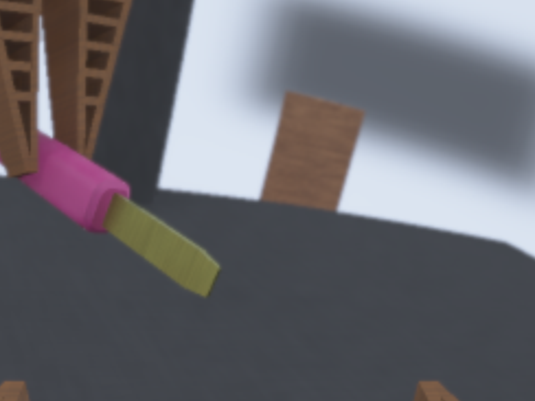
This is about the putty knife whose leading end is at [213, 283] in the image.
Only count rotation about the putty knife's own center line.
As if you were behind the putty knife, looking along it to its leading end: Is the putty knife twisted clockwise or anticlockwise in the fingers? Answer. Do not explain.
anticlockwise
